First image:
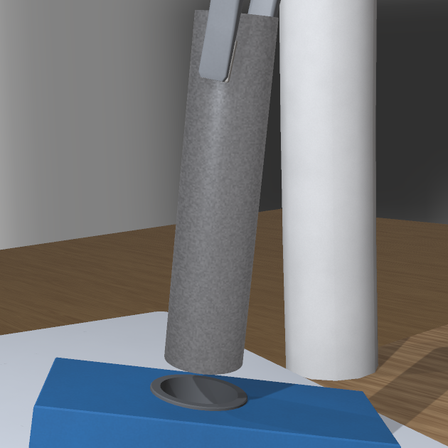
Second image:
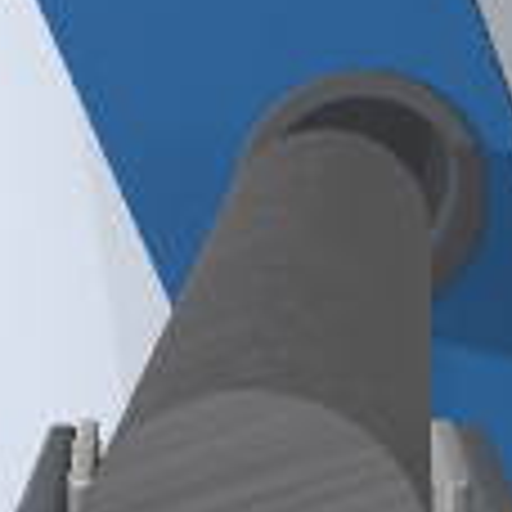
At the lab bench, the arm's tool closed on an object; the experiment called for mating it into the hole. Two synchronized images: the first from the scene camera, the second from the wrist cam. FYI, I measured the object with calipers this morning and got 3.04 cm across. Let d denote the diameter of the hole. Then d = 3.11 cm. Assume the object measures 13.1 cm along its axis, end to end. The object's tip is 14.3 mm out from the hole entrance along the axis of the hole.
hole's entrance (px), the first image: (199, 389)
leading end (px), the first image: (203, 359)
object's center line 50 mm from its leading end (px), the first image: (215, 232)
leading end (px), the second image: (324, 233)
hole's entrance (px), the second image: (360, 199)
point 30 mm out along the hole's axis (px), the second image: (374, 243)
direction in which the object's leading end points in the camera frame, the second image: [0.10, -0.33, 0.94]
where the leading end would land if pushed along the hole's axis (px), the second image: (320, 213)
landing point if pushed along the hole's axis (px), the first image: (198, 395)
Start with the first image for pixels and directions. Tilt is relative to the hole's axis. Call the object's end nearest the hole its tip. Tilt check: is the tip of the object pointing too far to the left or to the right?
right
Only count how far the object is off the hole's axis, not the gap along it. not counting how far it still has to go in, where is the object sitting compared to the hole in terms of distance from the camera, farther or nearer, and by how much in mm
nearer, 6 mm
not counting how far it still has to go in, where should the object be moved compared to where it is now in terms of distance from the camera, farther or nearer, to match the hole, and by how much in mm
farther, 6 mm
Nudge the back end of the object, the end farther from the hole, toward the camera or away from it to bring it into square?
Away from it
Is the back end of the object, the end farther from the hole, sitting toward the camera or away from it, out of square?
Toward the camera
